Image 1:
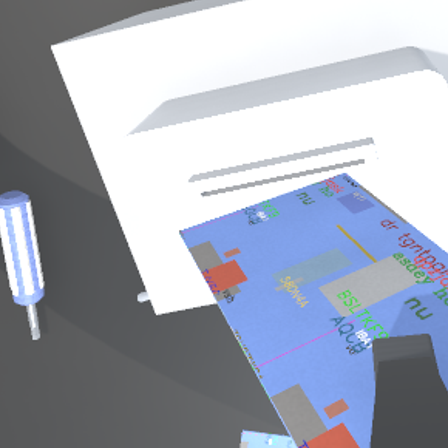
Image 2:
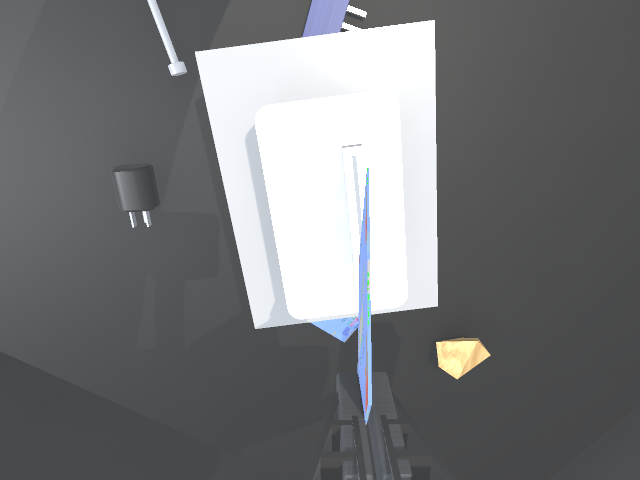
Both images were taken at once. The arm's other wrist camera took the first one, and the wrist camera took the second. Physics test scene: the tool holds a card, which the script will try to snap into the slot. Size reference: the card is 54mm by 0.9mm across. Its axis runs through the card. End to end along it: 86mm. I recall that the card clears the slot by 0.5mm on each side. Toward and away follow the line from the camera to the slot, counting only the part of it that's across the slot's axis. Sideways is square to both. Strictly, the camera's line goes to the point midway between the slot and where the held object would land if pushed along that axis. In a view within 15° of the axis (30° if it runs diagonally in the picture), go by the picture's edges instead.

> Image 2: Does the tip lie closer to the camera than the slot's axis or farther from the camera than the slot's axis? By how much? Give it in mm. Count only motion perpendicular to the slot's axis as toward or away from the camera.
Closer, 2.9 mm
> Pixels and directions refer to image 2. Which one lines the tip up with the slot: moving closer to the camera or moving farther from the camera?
Farther
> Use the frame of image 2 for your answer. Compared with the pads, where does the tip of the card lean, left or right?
Right
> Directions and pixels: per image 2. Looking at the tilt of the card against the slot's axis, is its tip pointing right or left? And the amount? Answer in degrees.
Right, 18.2°
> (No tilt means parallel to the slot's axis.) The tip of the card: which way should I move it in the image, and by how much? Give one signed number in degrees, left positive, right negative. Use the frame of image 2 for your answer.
18.2°
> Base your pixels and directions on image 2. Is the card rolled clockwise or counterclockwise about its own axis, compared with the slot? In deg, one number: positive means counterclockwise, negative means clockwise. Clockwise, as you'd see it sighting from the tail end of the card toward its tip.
-6.1
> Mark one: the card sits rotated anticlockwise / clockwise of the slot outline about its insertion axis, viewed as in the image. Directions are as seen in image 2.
clockwise
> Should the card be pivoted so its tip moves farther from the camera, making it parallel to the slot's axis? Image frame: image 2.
Yes
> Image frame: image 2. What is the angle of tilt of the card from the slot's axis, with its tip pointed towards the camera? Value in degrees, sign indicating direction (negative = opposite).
23.6
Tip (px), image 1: x=267, y=200
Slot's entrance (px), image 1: x=281, y=178
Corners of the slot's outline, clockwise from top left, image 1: x=201, y=192, x=362, y=158, x=363, y=163, x=203, y=197
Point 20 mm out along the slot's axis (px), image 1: x=275, y=204
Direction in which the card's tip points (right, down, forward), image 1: [-0.49, -0.34, 0.80]
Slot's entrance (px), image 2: x=359, y=213
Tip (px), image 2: x=363, y=217
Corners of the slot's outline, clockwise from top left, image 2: x=352, y=157, x=356, y=156, x=365, y=264, x=361, y=265
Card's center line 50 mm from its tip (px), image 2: x=363, y=320
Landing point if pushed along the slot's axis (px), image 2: x=358, y=207
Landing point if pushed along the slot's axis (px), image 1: x=272, y=180
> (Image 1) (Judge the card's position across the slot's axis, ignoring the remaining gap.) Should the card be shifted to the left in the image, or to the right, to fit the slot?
It should be shifted to the right.
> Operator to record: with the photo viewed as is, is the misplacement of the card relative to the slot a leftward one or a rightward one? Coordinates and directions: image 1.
Leftward
